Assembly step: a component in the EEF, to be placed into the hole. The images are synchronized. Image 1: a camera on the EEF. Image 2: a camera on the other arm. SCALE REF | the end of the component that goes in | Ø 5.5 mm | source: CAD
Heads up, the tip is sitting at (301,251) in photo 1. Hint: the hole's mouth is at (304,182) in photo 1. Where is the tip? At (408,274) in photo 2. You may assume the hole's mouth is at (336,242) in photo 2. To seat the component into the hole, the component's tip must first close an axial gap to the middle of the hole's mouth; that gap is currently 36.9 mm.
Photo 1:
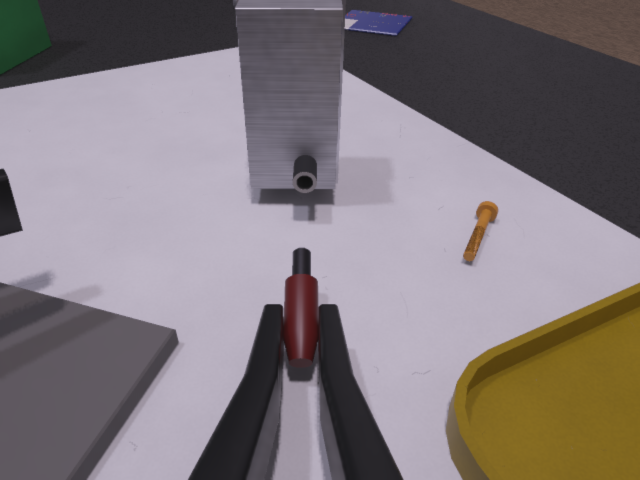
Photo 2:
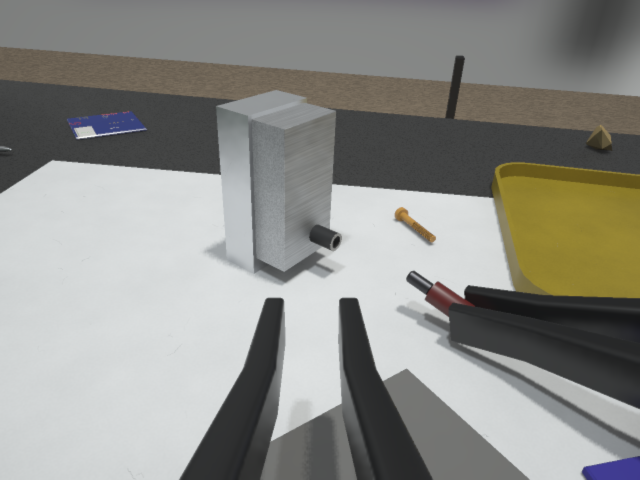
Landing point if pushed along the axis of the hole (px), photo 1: (304,184)
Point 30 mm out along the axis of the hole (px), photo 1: (302,235)
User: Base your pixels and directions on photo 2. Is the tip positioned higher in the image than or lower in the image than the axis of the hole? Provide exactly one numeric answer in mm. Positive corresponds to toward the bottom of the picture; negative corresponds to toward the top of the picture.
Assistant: 0.5
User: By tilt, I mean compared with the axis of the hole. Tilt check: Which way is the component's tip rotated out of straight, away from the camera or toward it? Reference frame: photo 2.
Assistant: The tip is rotated 10° toward the camera.
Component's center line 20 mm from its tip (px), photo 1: (301,311)
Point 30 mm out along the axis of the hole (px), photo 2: (394,267)
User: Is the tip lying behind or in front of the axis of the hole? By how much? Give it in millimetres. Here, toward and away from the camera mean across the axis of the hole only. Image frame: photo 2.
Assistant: 0.3 mm behind
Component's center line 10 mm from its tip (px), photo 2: (429,289)
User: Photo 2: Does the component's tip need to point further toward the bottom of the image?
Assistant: Yes
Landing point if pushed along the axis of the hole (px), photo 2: (336,243)
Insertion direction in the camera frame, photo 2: [-0.79, -0.34, 0.51]
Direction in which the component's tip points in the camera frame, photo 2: [-0.76, -0.55, 0.35]
